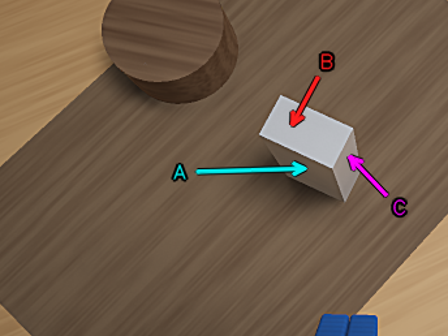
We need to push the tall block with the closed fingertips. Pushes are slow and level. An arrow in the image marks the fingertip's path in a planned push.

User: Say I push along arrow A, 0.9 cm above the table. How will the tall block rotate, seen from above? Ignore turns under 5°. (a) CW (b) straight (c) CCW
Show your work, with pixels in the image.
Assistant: The push goes from (197, 171) to (304, 168).
In the image, it goes mostly right.
The center of mass is at (316, 154). Projected to the push's height, it's at (322, 168).
The push's line passes through the center of mass.
Pushing right, through the center of mass, slides it with almost no turn.
Answer: b
